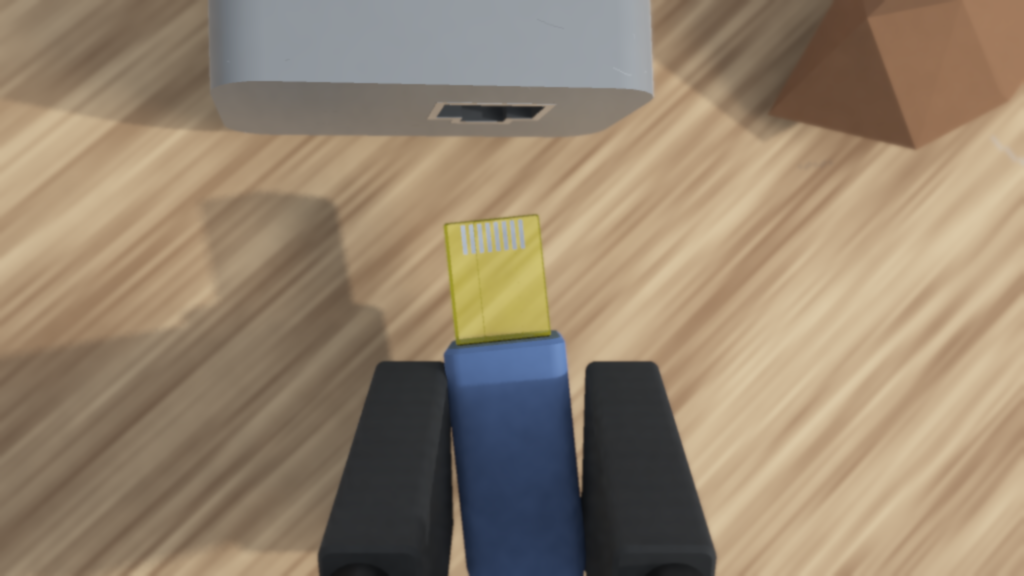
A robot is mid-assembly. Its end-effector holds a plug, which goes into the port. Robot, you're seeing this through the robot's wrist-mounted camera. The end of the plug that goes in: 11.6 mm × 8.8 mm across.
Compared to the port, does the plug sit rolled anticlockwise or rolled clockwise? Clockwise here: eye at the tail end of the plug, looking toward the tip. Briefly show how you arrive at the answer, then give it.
Across its tip, its midline runs from [445, 224] to [538, 214]
Matched to the port, that would run from [445, 223] to [536, 214]
So it's rolled about 13° anticlockwise
Final answer: Anticlockwise
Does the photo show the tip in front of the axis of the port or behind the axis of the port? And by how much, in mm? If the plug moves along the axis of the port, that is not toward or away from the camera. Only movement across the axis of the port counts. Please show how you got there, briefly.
Tip at [491, 219], port at [490, 111]
Gap along the axis ≈ 13.1 mm
Pushed straight in, it lands at [488, 114]
Its miss has a component of 2.5 px away from the viewer
Scale that way ≈ 1.72 px/mm
Offset = 2.5 / 1.72 = 1.5 mm
Final answer: Behind, 1.5 mm
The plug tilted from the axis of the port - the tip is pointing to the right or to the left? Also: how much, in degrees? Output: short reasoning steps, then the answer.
Tip at [491, 219]
30 mm back along its center line: [516, 457]
If it were straight, that would be at [499, 461]
The difference has a component of 17.0 px to the right
At about 8.04 px/mm, that's 17.0 / 8.04 = 2.1 mm
Its tail end leans asin(2.1 / 30) = 4° that way, so its tip points to the left
Final answer: Left, 4 degrees
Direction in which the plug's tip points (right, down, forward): [-0.10, -0.99, -0.04]
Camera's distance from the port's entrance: 11.6 cm
